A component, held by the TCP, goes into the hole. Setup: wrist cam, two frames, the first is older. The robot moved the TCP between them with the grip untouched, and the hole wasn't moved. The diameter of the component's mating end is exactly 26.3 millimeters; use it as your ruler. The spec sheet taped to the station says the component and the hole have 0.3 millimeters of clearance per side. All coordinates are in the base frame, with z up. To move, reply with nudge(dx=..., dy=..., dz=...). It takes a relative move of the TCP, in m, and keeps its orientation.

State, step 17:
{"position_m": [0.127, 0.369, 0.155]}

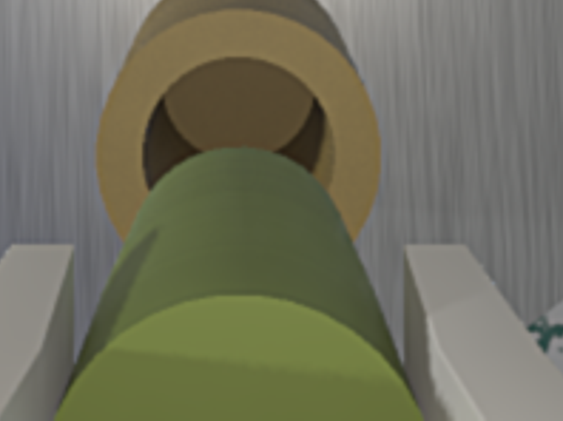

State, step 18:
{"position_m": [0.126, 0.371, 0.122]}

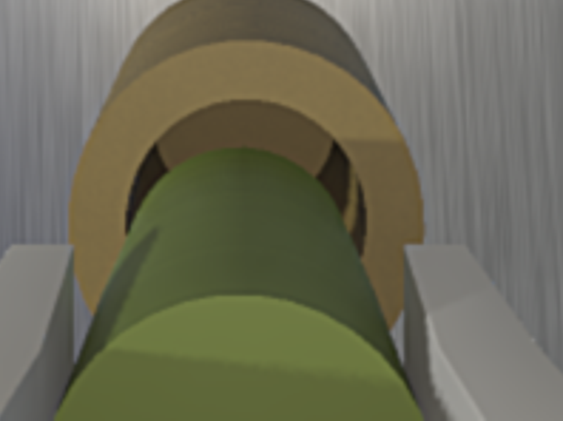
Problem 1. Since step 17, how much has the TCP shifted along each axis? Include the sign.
[-0.001, 0.002, -0.033]

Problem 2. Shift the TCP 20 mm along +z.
nudge(dx=0.000, dy=0.000, dz=0.020)
